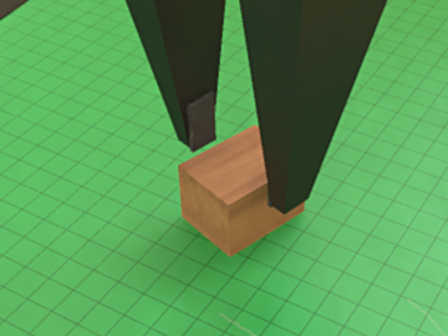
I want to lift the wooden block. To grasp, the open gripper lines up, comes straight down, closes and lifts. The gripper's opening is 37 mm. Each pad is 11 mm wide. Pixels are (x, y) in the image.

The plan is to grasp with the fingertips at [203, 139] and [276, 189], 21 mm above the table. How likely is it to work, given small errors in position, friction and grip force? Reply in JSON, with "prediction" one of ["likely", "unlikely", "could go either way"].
{"prediction": "could go either way"}
